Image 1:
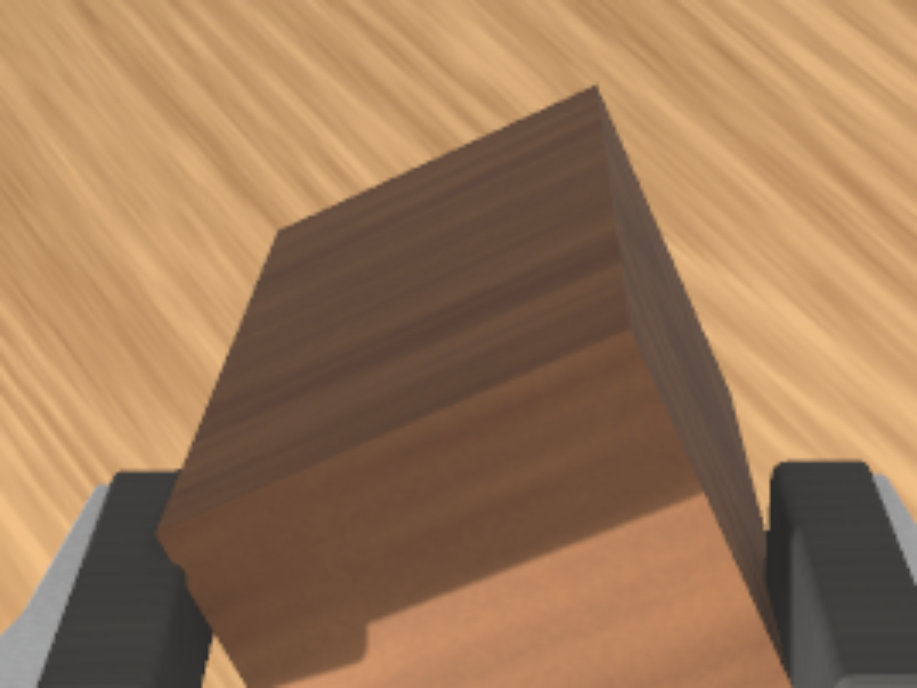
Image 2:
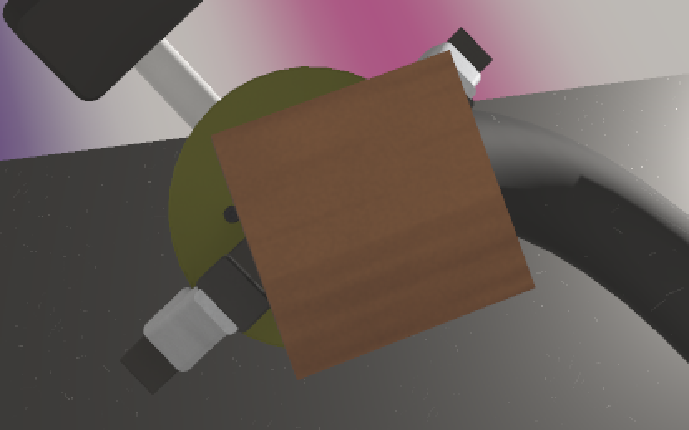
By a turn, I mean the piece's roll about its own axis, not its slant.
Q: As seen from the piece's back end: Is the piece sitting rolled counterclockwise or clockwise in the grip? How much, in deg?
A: 24° counterclockwise

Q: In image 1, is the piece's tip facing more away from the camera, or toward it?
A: Away
